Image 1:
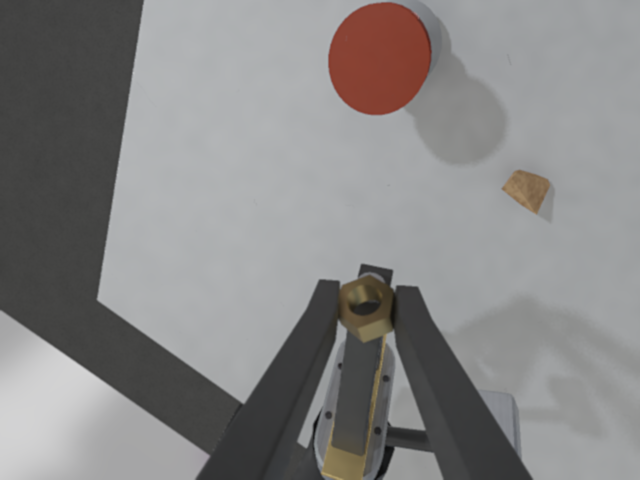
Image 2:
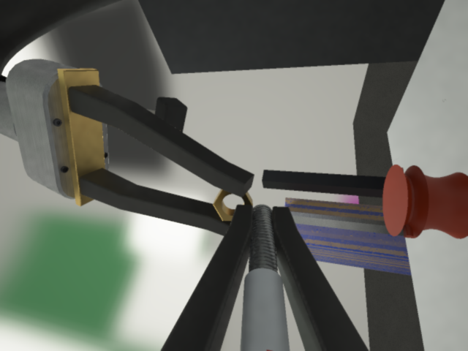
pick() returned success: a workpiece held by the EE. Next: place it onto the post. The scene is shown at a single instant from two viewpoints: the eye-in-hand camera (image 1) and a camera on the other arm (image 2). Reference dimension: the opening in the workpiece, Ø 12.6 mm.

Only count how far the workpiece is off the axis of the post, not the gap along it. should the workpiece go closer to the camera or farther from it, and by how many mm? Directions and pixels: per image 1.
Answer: farther from the camera, 16.1 mm
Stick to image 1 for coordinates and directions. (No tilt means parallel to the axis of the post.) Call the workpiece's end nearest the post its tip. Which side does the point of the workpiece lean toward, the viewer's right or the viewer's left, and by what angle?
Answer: The viewer's right, 14°
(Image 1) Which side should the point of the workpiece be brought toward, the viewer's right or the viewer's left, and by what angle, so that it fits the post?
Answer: The viewer's left, 14°
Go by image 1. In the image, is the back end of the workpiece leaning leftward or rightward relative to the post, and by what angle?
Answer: Leftward, 14°
